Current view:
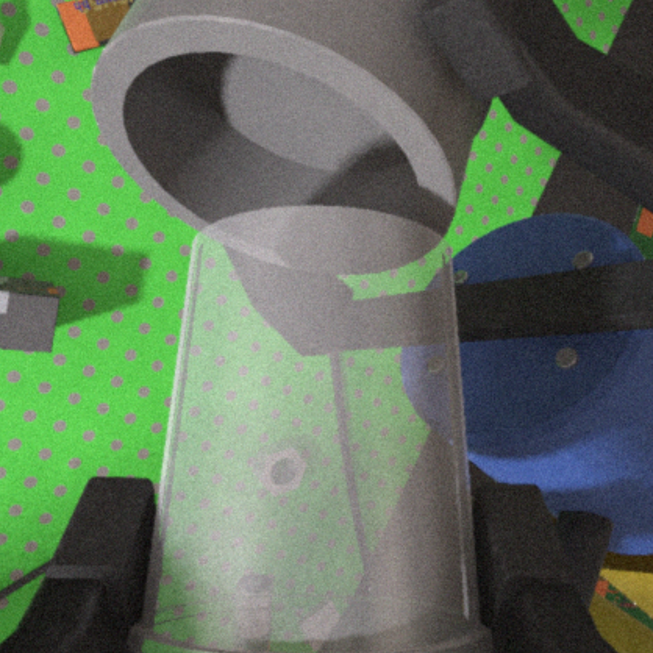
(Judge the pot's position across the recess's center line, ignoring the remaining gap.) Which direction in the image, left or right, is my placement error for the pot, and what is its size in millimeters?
Right, 12.9 mm
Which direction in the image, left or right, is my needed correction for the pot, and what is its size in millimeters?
Left, 12.9 mm
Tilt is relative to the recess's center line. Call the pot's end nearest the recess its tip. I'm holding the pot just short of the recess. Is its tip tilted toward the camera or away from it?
Toward the camera.
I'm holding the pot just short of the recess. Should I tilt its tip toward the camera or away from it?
Away from the camera.
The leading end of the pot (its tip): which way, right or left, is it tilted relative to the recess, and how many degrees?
Left, 17°
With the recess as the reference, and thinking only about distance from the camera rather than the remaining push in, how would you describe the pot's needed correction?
Closer to the camera
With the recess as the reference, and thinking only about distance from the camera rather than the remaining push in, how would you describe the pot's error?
Further from the camera than the target
